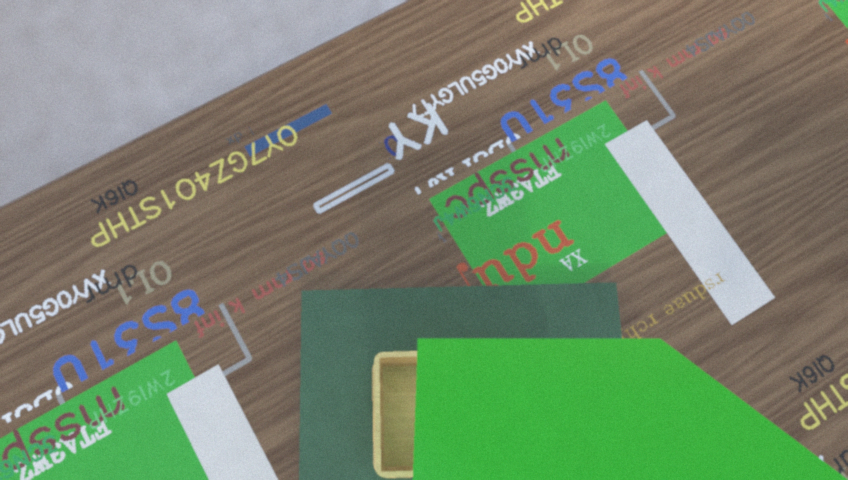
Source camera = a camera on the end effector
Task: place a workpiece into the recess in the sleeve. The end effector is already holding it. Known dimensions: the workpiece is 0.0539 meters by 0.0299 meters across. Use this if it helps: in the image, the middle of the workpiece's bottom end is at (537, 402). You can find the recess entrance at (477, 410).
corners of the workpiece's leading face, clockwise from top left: (421, 341), (654, 341), (650, 461), (421, 461)
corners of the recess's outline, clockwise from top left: (379, 357), (570, 351), (579, 465), (381, 471)
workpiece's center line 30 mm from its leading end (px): (562, 456)
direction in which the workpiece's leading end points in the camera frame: [0.00, -0.11, 0.99]
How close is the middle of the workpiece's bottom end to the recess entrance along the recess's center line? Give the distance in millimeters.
Unclear from nearly end-on: about 26 to 48 mm. A look from the side would help.
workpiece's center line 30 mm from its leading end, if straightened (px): (565, 395)
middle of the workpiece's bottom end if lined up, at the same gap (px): (496, 404)
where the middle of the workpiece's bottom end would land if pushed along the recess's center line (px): (510, 408)
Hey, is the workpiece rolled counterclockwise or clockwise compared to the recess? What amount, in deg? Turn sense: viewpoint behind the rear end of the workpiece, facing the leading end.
clockwise, 2°
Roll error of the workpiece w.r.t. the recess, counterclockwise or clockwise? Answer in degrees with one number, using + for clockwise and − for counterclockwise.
2
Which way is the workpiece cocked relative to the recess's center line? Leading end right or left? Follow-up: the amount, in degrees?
right, 1°
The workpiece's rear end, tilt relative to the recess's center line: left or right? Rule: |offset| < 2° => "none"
none
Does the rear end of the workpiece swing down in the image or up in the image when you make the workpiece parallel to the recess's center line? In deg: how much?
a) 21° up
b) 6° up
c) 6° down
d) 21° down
a
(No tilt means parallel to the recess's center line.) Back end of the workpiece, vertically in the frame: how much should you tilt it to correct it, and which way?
21°, up
